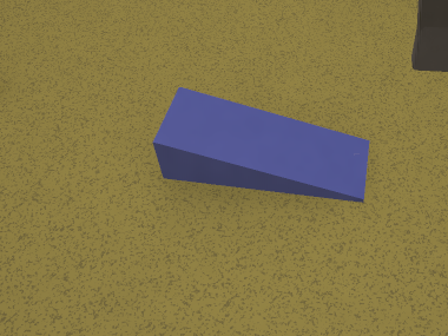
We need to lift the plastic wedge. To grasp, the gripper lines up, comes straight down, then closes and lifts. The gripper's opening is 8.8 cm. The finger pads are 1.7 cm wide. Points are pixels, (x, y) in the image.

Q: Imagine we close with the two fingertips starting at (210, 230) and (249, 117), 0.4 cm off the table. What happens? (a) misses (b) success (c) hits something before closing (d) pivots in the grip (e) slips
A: b
